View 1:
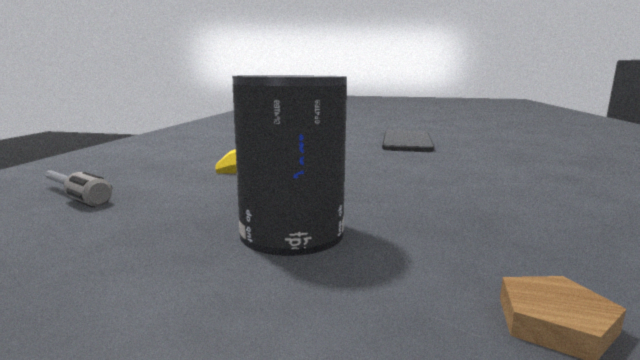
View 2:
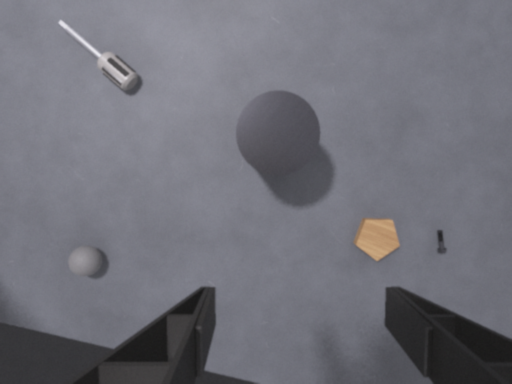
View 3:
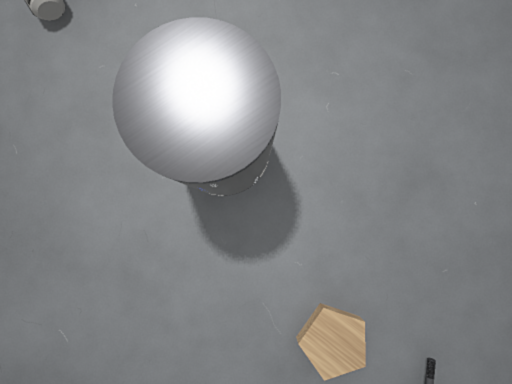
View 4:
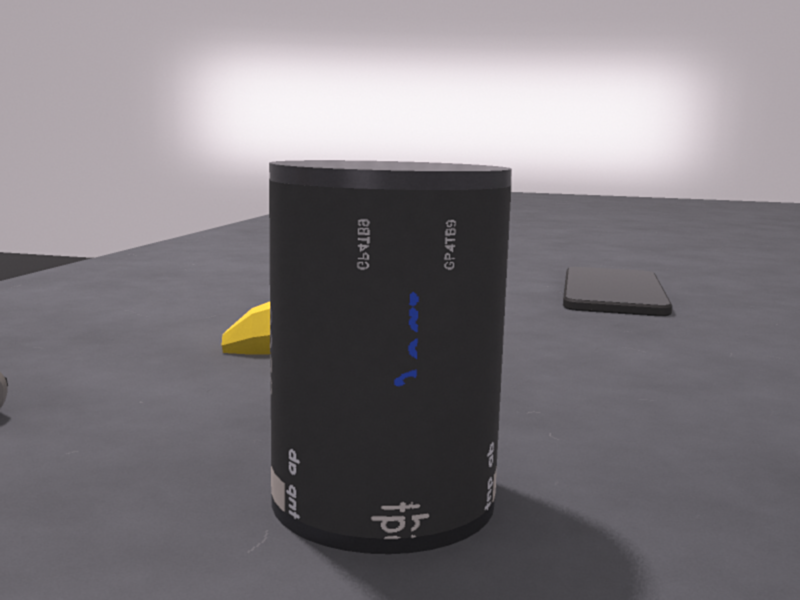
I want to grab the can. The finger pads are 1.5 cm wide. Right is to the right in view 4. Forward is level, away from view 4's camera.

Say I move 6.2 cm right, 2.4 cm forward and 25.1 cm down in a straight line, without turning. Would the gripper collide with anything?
No.
